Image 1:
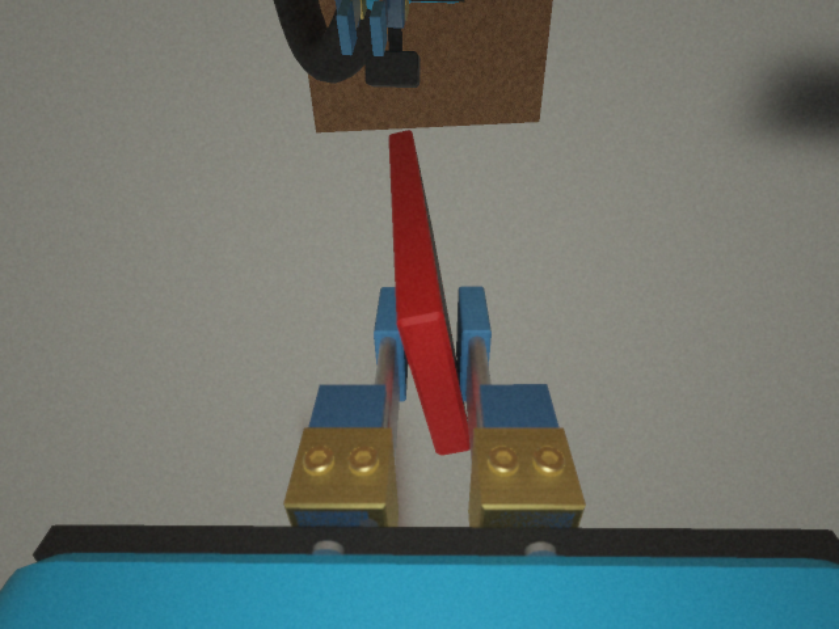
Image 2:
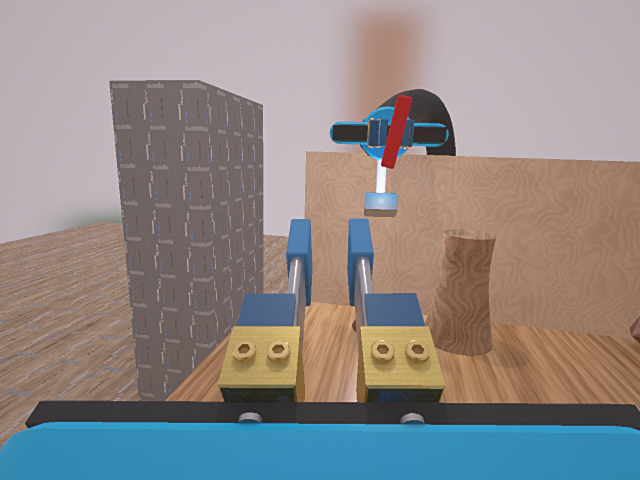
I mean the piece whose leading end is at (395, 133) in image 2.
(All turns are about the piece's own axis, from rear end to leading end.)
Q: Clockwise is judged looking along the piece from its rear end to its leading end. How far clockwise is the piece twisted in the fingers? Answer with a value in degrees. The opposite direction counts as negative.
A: -10
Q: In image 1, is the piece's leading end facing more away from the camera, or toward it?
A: Away
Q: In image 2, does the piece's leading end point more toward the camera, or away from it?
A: Toward
